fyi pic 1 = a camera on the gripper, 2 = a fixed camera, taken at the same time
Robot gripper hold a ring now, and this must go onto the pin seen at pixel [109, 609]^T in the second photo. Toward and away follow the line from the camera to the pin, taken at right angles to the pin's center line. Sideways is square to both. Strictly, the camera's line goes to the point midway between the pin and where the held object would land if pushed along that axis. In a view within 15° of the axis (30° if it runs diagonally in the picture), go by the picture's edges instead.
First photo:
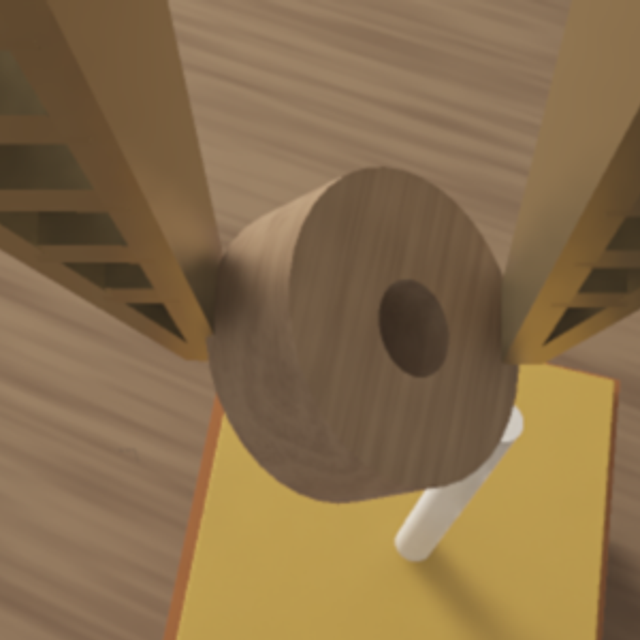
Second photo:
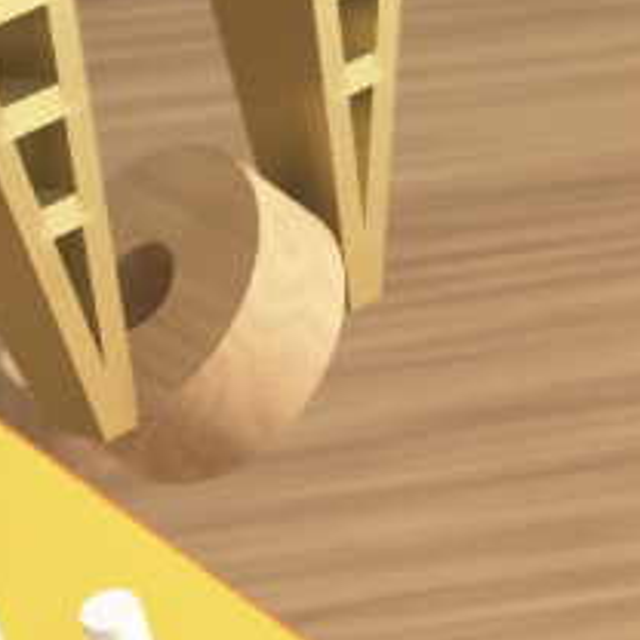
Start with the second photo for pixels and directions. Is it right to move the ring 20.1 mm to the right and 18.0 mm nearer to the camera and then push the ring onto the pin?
Not yet. That move goes the wrong way. Tilt the ring's tail end 31° to the right and 10° further from the camera, pivoting on its leading end. Move the ring 20.1 mm to the left and 18.0 mm nearer to the camera. Then push it straight on.
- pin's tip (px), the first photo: (500, 420)
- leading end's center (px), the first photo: (326, 357)
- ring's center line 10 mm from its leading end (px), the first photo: (385, 337)
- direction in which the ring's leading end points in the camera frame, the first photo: [-0.66, 0.07, 0.75]
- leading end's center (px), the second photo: (224, 344)
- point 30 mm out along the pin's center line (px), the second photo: (44, 398)
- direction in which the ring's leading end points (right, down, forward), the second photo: [0.64, 0.38, 0.67]
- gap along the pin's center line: 17.1 mm
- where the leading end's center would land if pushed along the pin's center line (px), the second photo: (256, 462)
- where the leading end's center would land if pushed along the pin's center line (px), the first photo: (303, 423)
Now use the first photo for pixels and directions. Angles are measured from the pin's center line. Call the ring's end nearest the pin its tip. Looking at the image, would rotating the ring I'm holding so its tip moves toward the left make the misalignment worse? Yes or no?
Yes
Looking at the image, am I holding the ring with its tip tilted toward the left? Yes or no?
Yes
